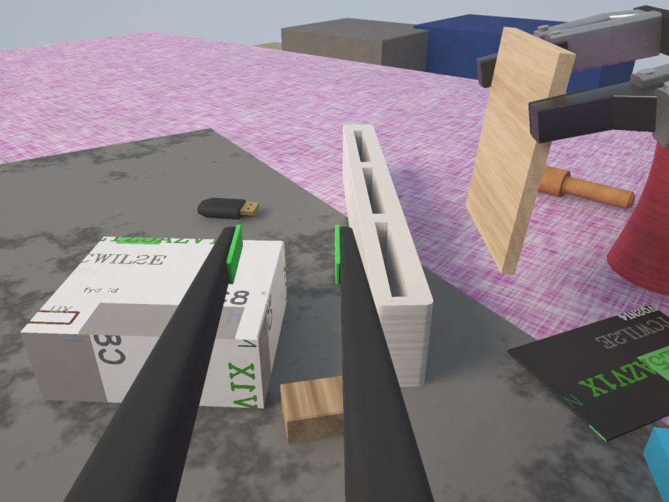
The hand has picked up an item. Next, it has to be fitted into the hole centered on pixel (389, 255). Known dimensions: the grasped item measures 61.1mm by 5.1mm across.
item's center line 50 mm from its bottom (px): [515, 117]
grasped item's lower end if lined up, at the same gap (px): [390, 238]
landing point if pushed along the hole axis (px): [484, 253]
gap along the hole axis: 0.0079 m

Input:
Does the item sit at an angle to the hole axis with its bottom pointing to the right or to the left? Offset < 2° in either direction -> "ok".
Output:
left
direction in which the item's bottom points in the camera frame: [-0.08, 0.87, 0.48]

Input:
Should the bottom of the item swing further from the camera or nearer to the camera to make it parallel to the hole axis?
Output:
further

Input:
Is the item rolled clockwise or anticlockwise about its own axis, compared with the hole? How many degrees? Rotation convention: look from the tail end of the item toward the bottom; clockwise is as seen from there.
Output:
clockwise, 2°
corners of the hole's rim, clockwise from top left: [374, 222], [388, 222], [408, 296], [391, 296]

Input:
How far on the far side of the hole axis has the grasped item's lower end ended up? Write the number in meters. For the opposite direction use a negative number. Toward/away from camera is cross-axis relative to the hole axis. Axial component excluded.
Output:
0.0104

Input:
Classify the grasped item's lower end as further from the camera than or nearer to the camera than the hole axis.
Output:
further
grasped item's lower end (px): [487, 236]
